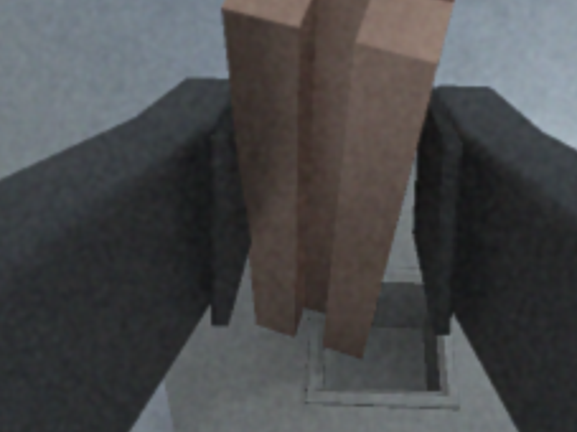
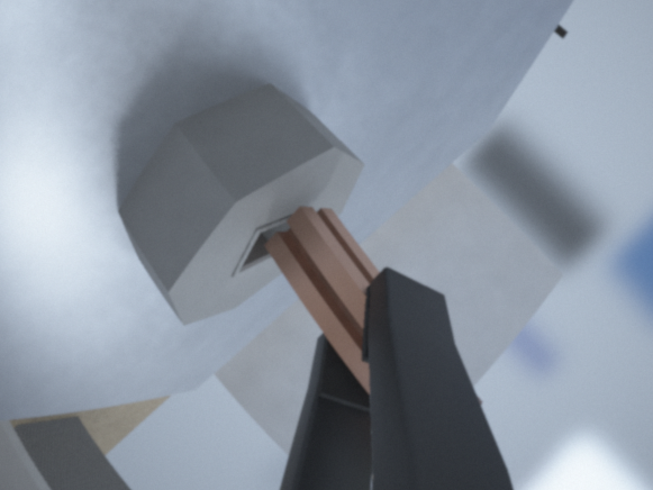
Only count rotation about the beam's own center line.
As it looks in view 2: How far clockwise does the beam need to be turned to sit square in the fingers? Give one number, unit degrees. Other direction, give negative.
-15

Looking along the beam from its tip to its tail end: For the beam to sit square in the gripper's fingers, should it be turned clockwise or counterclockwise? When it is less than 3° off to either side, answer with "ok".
Clockwise

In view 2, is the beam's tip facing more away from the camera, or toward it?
Away

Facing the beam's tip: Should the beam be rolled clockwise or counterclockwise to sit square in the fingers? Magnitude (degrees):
Clockwise, 15°

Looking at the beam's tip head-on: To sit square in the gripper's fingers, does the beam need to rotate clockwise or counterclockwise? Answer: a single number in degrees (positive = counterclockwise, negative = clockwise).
-15

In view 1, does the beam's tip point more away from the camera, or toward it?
Away
